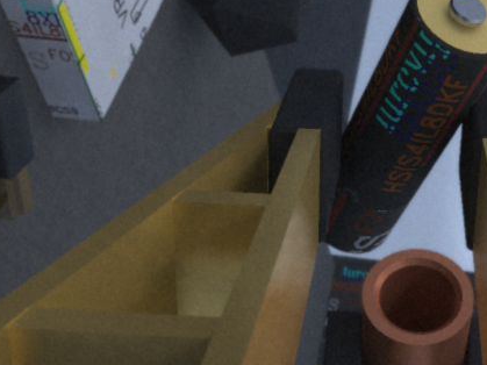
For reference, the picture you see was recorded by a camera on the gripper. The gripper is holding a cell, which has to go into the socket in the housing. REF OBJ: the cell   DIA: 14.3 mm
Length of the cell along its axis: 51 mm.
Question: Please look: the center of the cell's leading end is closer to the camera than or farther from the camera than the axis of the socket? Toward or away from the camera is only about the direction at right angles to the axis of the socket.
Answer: Closer
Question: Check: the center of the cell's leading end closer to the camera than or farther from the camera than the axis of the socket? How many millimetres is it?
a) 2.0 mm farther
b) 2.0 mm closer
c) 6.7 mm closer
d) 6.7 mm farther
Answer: b
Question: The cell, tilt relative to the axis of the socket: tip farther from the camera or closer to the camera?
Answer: Farther
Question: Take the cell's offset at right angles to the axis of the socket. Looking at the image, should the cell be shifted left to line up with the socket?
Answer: No
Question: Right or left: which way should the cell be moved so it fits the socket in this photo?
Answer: right
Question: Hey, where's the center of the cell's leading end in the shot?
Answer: (349, 217)
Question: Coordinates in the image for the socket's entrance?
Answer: (418, 294)
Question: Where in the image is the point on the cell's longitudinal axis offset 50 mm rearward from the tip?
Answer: (465, 13)
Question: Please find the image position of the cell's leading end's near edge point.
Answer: (345, 253)
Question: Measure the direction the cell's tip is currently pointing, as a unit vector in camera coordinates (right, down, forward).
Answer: [-0.33, 0.58, 0.74]
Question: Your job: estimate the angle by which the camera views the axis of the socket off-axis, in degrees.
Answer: 32°
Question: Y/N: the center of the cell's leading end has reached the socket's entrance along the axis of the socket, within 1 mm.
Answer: No
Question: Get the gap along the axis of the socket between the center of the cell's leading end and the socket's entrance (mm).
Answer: 26.5 mm
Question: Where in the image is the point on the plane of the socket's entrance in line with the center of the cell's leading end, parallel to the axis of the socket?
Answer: (350, 301)
